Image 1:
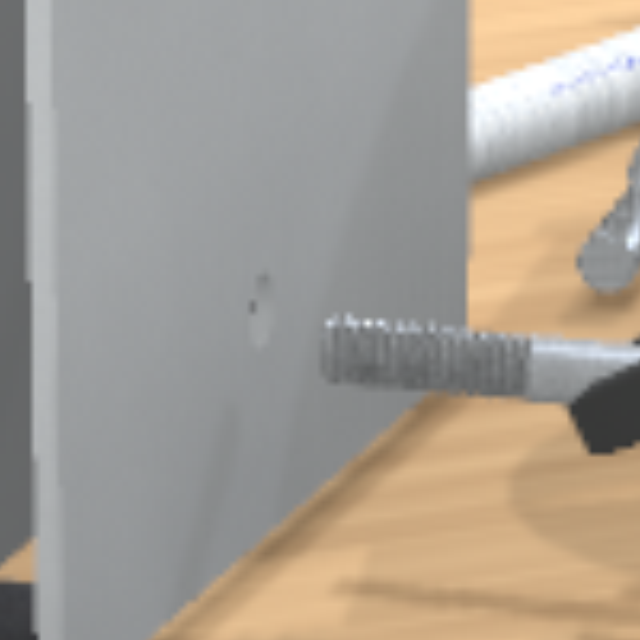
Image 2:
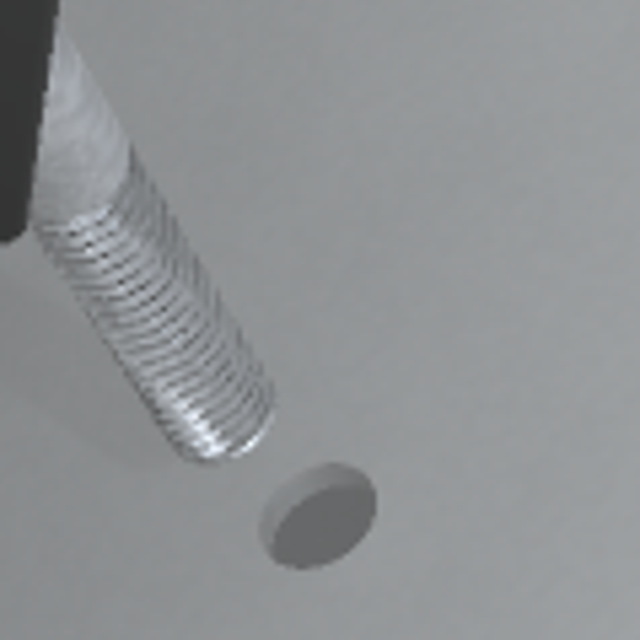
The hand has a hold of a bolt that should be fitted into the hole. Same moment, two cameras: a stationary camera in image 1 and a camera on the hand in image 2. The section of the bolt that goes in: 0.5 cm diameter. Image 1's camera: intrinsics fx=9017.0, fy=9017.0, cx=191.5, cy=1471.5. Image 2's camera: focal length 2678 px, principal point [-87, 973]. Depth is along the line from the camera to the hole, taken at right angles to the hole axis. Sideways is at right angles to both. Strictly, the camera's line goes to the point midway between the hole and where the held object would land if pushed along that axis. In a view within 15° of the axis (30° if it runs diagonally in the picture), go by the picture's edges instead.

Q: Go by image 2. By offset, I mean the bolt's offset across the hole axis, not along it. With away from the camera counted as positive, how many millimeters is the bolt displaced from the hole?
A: 2.2 mm
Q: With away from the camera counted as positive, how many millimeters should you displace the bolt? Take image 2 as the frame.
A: -2.2 mm
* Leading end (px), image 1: [330, 349]
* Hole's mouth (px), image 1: [261, 310]
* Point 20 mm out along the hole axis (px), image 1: [520, 334]
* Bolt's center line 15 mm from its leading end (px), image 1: [525, 367]
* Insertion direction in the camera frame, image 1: [-0.94, -0.13, 0.31]
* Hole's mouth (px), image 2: [317, 515]
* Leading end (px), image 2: [224, 419]
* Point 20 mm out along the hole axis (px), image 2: [139, 219]
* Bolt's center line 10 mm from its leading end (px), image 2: [132, 271]
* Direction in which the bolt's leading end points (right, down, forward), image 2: [0.45, 0.43, 0.78]
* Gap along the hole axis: 5.9 mm
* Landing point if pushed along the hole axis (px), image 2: [272, 498]
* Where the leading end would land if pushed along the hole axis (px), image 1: [254, 342]
